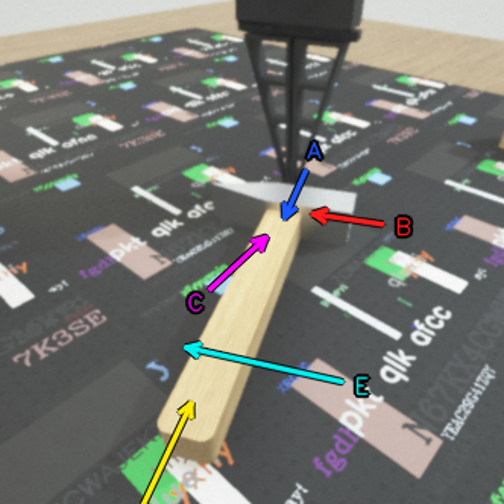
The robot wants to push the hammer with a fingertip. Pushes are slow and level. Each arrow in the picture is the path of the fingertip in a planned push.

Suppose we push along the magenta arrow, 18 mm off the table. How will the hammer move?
It slides, and turns counterclockwise by about 15° (seen from above).
